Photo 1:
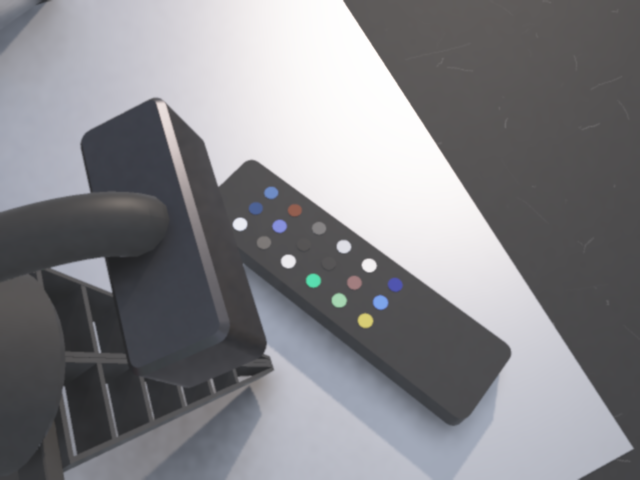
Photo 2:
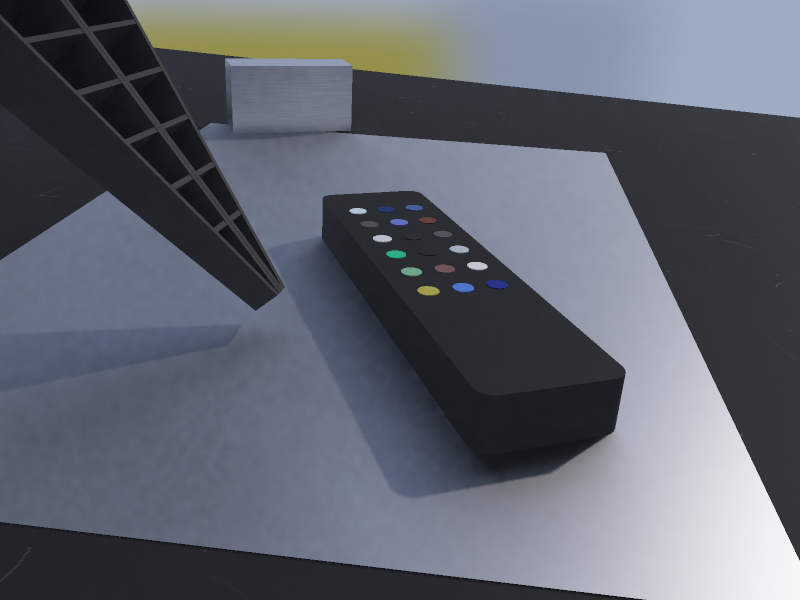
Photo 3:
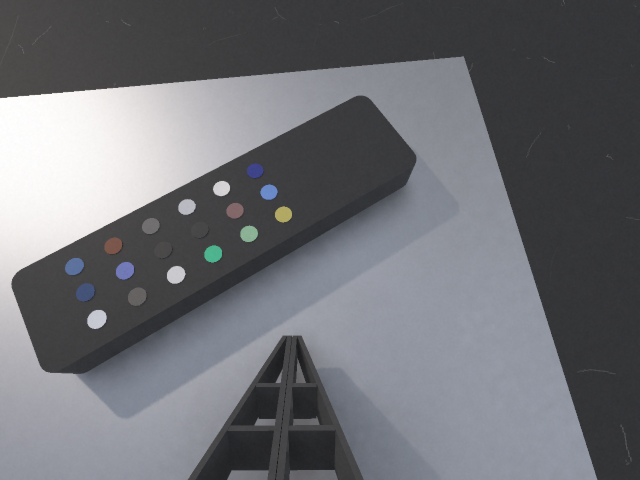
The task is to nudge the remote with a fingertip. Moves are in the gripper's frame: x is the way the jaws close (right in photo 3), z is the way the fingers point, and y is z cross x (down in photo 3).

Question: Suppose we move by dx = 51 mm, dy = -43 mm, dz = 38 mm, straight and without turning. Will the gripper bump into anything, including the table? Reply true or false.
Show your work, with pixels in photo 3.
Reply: Path of the gripper's tip: (292, 346) to (412, 209)
Height above the table: 9 mm to 9 mm
Nothing is in the way.
Answer: false

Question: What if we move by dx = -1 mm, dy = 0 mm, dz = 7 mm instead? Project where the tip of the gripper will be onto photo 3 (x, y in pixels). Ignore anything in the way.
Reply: (290, 336)

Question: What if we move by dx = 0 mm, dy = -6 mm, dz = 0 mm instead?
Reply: (292, 332)

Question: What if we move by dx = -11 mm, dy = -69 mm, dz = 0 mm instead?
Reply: (252, 166)

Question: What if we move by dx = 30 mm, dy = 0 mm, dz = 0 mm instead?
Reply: (371, 346)
